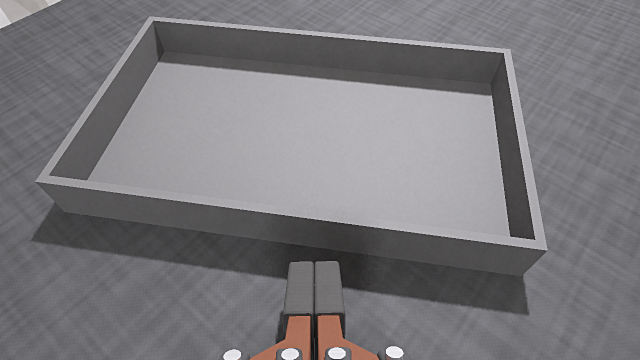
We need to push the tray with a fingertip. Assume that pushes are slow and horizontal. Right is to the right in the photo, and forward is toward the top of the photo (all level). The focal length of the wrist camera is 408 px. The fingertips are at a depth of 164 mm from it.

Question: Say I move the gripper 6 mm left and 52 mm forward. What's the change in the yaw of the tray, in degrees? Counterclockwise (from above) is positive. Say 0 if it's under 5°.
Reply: 0
